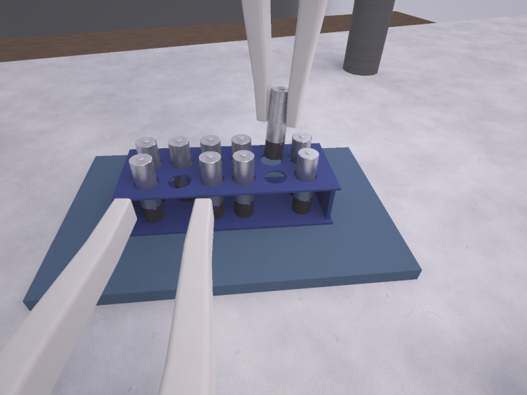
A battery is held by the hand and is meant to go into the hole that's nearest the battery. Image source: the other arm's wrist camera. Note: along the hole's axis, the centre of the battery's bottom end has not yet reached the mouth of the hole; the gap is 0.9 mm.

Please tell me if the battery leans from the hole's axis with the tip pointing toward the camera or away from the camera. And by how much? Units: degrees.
Toward, 6.1°
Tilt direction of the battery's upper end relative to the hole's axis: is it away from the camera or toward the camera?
Away
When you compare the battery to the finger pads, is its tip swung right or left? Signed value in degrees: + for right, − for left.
-1.5
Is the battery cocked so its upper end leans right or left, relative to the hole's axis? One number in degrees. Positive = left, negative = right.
-3.3
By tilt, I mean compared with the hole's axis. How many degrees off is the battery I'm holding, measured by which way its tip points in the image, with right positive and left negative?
-3.3°
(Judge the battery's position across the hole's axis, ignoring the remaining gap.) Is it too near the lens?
No
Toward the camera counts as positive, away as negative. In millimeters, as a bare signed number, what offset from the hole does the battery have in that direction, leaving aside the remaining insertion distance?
-3.0
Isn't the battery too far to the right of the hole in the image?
Yes
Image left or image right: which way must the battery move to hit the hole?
Image left
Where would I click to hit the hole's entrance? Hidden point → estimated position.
(270, 159)
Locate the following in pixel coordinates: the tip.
(273, 156)
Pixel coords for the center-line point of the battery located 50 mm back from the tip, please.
(281, 89)
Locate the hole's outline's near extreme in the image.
(270, 164)
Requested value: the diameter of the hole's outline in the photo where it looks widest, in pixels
21 px
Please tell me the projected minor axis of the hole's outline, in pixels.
11 px
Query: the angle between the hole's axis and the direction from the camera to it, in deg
57.0°
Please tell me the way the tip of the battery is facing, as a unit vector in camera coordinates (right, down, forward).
[-0.09, 0.83, 0.55]
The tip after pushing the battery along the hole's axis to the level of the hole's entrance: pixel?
(273, 157)
